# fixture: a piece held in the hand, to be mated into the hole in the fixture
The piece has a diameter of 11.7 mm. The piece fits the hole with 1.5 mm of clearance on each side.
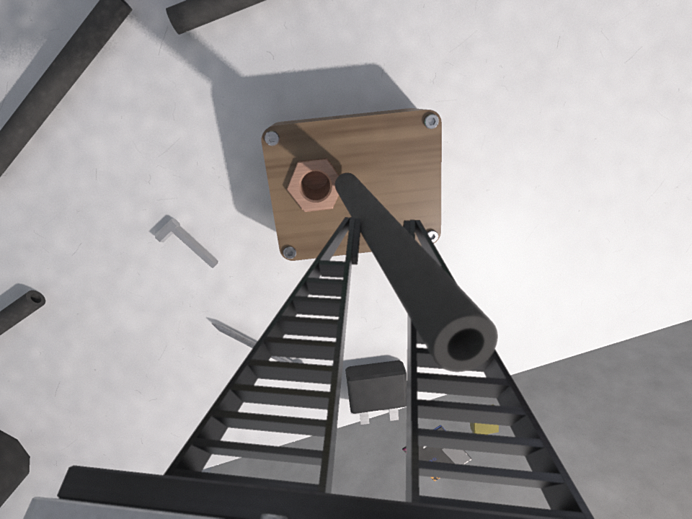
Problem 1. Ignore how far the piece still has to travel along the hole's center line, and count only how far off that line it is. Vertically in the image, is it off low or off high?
High

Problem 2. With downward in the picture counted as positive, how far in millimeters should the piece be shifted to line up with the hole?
+1.9 mm

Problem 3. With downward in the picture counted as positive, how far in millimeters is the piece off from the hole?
-1.9 mm

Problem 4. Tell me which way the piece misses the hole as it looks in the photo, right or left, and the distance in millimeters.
Right, 15.0 millimeters

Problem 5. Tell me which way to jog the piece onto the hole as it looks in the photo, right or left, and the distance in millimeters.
Left, 15.0 millimeters

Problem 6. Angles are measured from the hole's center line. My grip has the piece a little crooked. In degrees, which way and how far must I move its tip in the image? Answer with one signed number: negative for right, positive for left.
-3.5°
